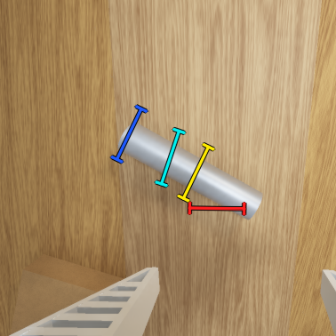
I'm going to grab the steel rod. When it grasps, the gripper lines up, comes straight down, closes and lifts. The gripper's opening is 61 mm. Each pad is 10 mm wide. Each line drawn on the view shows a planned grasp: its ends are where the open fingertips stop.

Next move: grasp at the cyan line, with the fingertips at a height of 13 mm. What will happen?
It swings in the fingers, since they grip too far from its center of mass.
